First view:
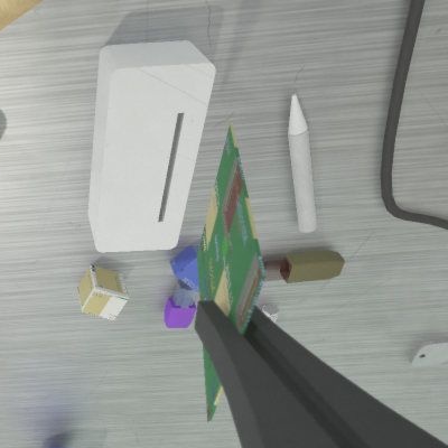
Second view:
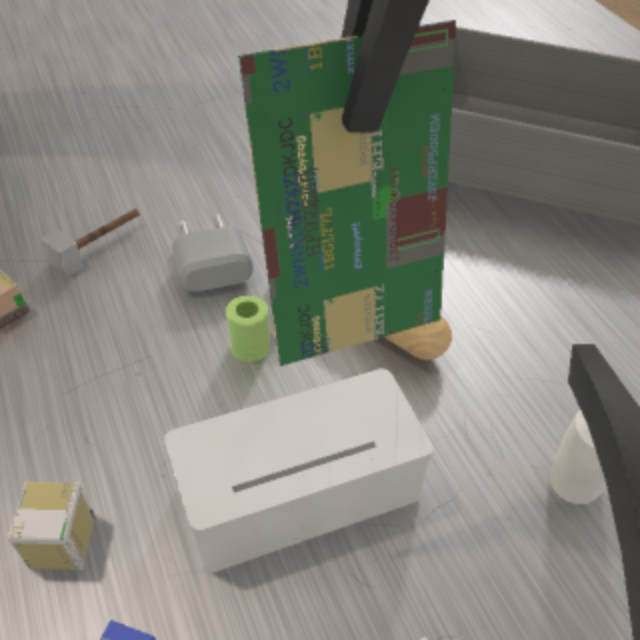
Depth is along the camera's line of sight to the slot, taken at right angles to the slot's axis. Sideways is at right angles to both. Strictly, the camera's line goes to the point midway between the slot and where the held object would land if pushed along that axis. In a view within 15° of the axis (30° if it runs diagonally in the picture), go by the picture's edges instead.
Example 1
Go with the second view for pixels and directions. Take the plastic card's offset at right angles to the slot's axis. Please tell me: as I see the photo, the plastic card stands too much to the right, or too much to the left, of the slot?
Too much to the right

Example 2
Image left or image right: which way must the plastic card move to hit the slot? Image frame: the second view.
Image left

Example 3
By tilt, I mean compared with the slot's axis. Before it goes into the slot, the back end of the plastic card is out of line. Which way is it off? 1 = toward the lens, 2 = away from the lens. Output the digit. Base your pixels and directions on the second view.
2

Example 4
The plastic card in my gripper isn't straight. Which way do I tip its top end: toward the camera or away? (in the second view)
Toward the camera.

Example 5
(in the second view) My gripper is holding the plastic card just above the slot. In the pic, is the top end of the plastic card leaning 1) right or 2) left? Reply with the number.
2

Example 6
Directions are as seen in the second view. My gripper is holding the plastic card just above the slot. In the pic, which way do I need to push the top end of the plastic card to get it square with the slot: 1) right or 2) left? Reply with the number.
1

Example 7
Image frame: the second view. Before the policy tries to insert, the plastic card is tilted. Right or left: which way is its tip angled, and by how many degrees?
Right, 6 degrees

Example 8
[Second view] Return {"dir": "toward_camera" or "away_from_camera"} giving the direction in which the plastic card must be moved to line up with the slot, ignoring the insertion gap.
{"dir": "toward_camera"}
